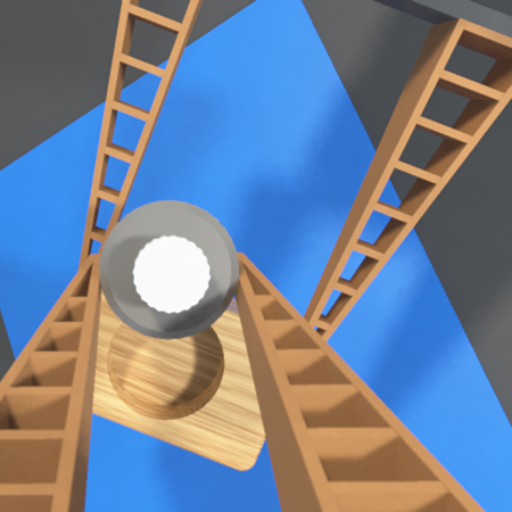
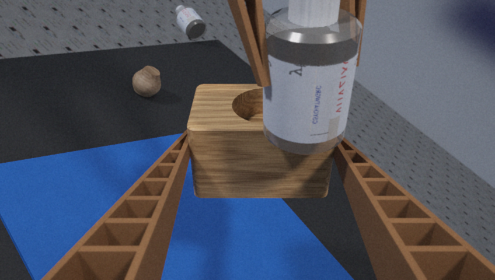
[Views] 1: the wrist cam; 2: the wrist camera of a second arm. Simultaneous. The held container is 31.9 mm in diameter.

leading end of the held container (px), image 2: (302,132)
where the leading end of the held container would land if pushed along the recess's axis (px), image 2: (302,138)
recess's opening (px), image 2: (269,104)
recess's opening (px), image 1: (165,363)
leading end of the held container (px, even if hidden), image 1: (163,260)
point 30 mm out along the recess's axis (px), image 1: (165,390)
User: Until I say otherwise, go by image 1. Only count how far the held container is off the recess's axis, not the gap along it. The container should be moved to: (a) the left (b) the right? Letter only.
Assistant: b
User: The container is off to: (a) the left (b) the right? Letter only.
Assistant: a
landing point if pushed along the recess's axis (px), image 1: (163,259)
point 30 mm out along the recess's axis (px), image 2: (271,42)
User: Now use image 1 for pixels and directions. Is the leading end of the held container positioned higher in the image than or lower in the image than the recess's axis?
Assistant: higher
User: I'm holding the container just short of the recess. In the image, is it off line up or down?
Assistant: up
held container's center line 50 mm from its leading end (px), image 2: (313,5)
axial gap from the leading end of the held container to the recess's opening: 3.1 mm
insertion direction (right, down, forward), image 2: [0.00, 0.83, 0.56]
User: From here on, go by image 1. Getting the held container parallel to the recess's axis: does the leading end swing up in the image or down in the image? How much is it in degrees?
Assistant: up, 2.3°
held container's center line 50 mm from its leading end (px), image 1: (170,272)
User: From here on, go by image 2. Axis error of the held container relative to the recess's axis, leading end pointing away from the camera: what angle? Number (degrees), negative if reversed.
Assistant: +3.1
